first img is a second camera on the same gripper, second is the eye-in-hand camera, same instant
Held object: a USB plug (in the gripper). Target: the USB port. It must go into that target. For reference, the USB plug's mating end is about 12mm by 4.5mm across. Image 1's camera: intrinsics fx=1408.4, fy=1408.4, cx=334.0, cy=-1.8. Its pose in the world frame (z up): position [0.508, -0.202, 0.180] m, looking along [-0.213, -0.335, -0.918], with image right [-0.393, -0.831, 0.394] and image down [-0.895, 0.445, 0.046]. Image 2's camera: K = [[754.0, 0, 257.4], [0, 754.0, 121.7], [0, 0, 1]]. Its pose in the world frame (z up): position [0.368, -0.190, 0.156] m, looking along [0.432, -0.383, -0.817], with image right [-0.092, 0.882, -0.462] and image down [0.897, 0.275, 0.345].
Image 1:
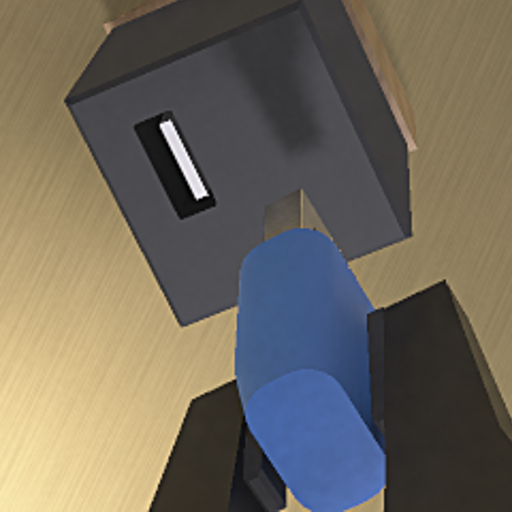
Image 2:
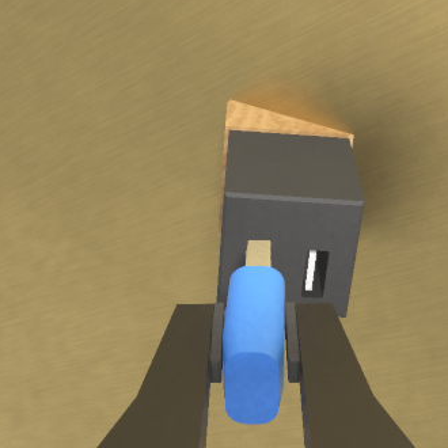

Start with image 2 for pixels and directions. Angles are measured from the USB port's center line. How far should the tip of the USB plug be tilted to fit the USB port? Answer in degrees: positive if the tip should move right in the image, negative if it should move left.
-2°

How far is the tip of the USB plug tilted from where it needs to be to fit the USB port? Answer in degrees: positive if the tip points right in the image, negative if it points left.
+2°

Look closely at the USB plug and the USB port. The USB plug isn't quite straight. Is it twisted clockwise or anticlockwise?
anticlockwise

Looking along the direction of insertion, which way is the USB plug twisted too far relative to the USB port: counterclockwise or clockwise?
counterclockwise

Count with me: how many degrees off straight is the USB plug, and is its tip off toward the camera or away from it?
4 degrees, away from the camera.

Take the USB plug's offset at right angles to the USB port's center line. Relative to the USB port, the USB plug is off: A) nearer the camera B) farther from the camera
A
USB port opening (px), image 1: [175, 165]
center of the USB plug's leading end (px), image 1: [310, 243]
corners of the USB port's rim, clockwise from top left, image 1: [131, 125], [170, 109], [218, 205], [179, 220]
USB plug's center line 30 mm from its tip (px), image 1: [316, 412]
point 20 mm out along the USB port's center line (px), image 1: [146, 241]
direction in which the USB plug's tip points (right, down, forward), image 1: [-0.03, -0.30, 0.95]
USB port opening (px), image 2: [315, 274]
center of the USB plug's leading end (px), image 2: [259, 266]
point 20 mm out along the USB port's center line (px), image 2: [322, 338]
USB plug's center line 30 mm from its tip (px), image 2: [252, 370]
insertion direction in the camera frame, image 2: [0.00, -0.43, 0.90]
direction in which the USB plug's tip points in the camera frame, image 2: [0.04, -0.36, 0.93]
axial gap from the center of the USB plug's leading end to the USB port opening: 12 mm
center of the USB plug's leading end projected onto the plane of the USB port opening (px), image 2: [259, 232]
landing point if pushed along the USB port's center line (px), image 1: [315, 198]
